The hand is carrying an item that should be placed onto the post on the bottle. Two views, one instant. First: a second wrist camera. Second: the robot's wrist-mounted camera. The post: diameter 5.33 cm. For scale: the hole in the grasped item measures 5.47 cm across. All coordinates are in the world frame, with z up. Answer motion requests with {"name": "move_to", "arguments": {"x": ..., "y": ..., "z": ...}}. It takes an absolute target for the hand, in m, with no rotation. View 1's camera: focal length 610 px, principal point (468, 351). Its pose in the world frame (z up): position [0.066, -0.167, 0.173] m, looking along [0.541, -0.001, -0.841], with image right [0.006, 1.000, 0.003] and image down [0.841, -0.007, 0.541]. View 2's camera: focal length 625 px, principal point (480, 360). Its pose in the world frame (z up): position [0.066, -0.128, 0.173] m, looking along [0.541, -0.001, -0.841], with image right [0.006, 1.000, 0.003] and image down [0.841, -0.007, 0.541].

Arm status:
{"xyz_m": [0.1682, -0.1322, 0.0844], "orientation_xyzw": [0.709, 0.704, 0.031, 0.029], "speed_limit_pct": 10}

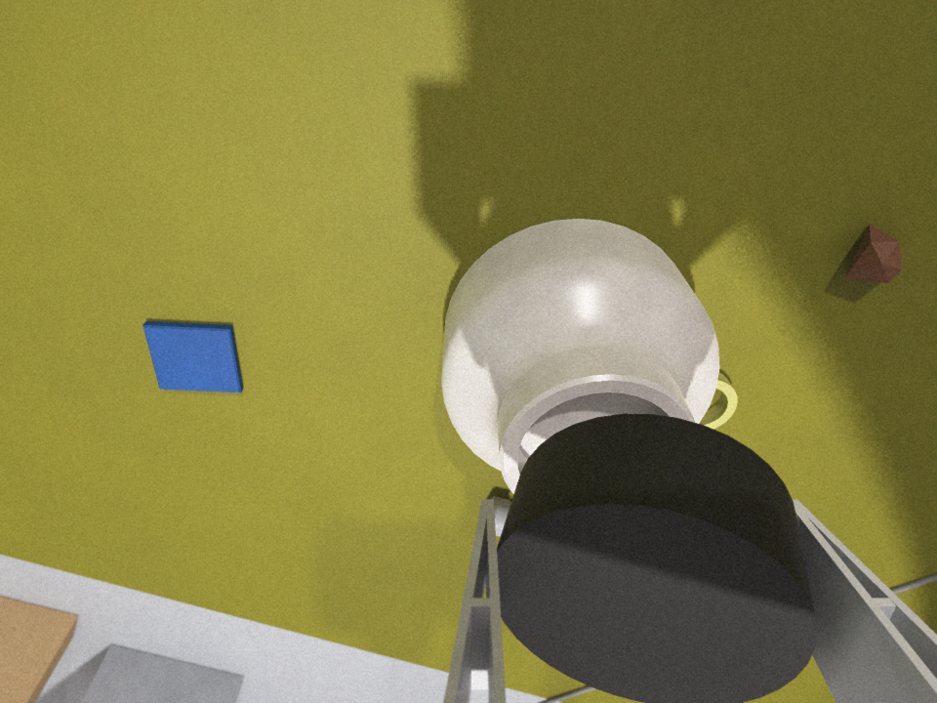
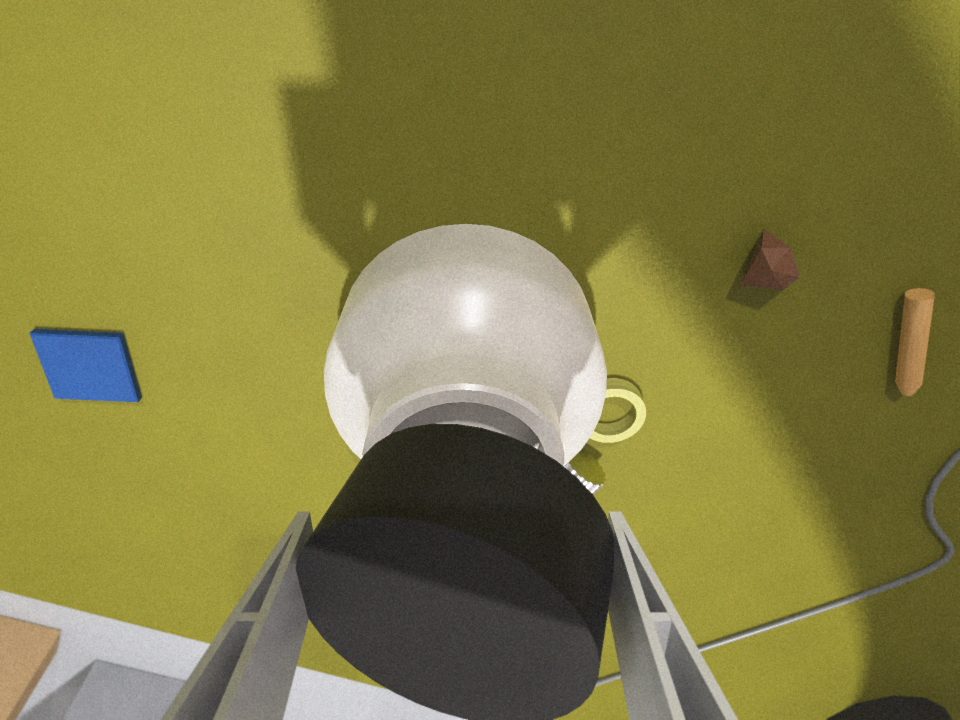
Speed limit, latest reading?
10%
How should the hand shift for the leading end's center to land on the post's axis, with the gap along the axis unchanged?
{"name": "move_to", "arguments": {"x": 0.1788, "y": -0.1360, "z": 0.0844}}
